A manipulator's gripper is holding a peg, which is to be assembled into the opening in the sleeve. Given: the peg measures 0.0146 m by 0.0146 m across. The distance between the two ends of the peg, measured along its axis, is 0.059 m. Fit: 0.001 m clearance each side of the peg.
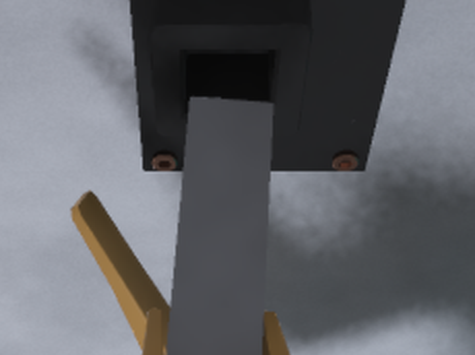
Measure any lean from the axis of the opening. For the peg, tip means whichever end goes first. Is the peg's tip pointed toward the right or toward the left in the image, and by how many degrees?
Toward the right, 3°
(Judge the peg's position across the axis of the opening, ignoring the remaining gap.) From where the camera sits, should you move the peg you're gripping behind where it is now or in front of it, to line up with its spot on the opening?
Behind
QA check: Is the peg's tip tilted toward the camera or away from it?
The tip is tilted 2° toward the camera.
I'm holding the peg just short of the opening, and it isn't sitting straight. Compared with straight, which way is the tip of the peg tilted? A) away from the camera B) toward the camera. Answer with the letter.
B
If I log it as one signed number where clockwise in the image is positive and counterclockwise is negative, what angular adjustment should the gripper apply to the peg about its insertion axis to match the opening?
-3°
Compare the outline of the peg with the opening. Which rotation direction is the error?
Clockwise
